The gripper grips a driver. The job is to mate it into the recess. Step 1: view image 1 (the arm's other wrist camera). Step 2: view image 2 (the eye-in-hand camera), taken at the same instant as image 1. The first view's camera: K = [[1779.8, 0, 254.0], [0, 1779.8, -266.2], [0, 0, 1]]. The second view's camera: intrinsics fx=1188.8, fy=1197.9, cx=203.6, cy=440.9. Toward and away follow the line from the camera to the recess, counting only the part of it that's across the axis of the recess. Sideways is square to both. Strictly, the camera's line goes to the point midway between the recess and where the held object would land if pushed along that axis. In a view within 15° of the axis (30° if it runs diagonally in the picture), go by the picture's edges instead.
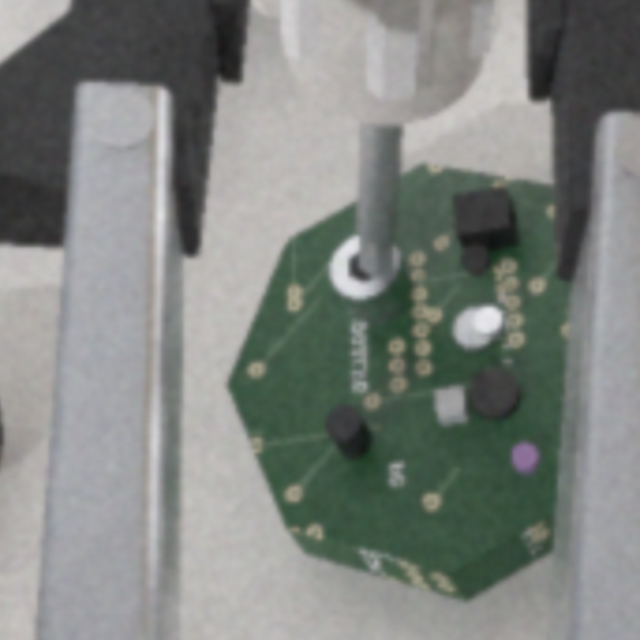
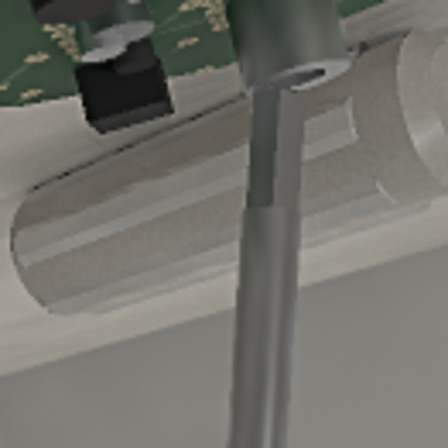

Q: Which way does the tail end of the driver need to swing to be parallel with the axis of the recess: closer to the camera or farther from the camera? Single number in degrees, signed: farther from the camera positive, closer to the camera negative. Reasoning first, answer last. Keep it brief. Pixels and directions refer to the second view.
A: If it were straight, the driver would be seen about 79° from end-on
It's seen about 72° from end-on
Its tail end leans 79 - 72 = 7° closer to the camera, so its tip points farther from the camera
Answer: 7
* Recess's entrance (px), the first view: (365, 264)
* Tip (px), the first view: (376, 260)
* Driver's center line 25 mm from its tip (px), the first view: (379, 167)
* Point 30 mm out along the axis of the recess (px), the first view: (290, 131)
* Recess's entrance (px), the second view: (297, 79)
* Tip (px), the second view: (279, 94)
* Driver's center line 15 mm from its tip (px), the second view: (268, 272)
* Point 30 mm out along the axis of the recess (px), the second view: (382, 426)
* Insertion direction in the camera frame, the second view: [-0.25, -0.97, -0.06]
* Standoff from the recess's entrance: 0.8 mm
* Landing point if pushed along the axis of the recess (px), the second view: (277, 84)
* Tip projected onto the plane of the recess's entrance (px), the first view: (378, 263)
